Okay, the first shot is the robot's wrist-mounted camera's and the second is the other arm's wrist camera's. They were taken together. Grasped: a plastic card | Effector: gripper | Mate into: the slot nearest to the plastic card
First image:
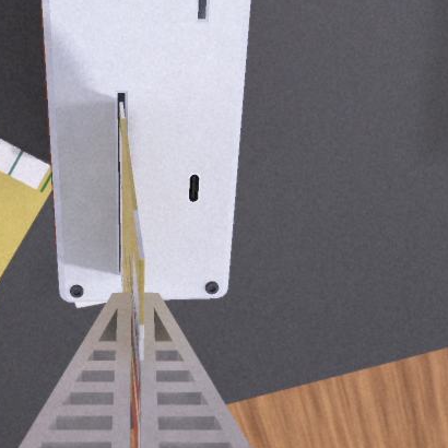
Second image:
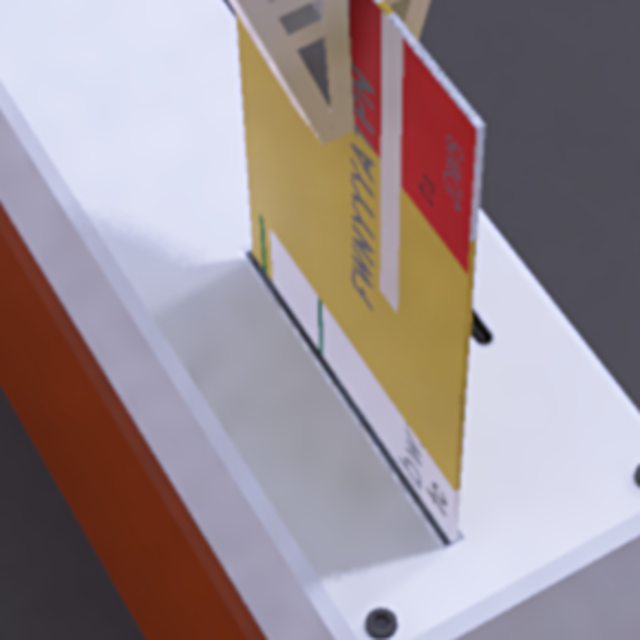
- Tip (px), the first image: (121, 195)
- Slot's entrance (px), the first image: (122, 189)
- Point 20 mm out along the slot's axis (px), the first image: (125, 220)
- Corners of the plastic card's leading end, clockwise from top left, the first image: (119, 107), (122, 106), (123, 273), (120, 273)
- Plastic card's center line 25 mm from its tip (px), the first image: (125, 235)
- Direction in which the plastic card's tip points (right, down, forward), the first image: [-0.07, -0.54, 0.84]
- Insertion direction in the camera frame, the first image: [-0.07, -0.54, 0.84]
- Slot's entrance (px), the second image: (345, 386)
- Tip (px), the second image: (349, 389)
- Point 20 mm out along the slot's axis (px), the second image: (344, 304)
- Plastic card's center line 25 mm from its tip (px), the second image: (348, 285)
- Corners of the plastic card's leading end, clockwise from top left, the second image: (256, 259), (262, 257), (451, 531), (445, 535)
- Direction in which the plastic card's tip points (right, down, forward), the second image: [-0.02, 0.63, 0.77]
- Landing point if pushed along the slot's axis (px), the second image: (349, 394)
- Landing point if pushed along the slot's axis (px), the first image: (121, 193)
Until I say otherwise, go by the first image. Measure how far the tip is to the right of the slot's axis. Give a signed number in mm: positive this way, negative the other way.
-0.3
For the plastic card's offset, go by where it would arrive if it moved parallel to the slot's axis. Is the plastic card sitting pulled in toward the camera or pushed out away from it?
Pushed out away from the camera, 1.3 mm.
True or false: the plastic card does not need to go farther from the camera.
True
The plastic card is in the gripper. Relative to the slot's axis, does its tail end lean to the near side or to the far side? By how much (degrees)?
0 degrees
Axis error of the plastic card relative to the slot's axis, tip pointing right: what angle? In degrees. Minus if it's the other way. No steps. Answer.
0
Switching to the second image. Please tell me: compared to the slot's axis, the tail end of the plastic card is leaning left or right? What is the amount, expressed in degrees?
0 degrees
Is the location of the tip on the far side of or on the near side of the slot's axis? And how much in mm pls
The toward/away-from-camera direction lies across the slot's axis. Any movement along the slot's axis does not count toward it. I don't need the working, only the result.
1.2 mm to the near side
